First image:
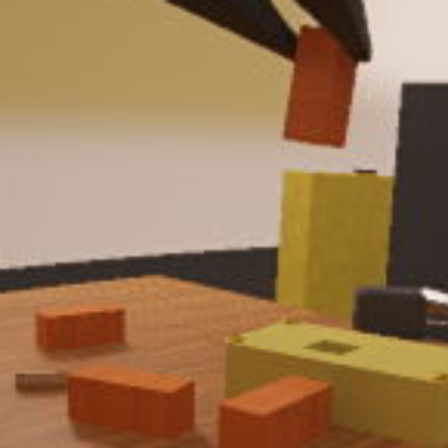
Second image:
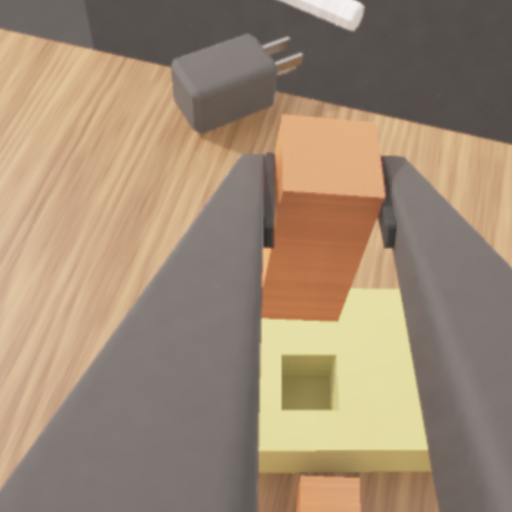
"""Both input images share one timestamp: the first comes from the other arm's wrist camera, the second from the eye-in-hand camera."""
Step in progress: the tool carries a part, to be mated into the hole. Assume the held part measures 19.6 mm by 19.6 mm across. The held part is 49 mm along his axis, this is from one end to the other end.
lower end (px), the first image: [313, 144]
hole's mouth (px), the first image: [332, 347]
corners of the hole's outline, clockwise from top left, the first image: [301, 347], [322, 339], [362, 346], [342, 355]
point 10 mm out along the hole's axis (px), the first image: [333, 325]
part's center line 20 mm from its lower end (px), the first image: [321, 97]
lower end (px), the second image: [296, 284]
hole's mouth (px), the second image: [309, 381]
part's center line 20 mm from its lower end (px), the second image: [309, 238]
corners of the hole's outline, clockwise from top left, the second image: [280, 354], [336, 354], [339, 410], [280, 410]
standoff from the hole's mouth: 88 mm
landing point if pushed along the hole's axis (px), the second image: [278, 407]
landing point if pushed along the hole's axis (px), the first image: [300, 347]
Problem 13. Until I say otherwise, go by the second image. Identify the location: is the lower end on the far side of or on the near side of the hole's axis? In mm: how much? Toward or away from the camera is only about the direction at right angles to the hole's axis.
11 mm to the near side
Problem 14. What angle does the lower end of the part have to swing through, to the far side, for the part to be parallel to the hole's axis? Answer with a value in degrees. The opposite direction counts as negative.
4
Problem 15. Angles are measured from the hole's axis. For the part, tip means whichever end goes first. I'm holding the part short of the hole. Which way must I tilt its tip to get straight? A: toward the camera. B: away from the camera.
B
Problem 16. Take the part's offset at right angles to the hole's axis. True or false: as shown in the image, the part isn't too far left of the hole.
False
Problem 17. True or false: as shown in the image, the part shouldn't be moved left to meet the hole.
True
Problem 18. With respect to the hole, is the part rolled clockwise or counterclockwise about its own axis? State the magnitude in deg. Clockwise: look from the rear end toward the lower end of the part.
0 deg
